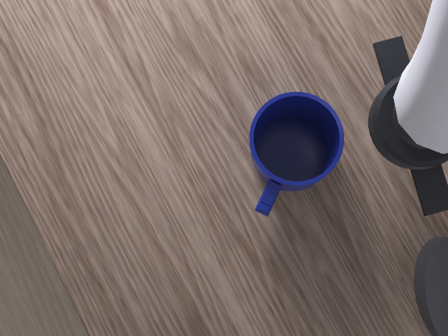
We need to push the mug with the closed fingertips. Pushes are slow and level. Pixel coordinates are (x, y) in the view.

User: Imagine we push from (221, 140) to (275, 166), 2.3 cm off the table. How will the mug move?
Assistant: It slides, and turns counterclockwise by about 20° (seen from above).
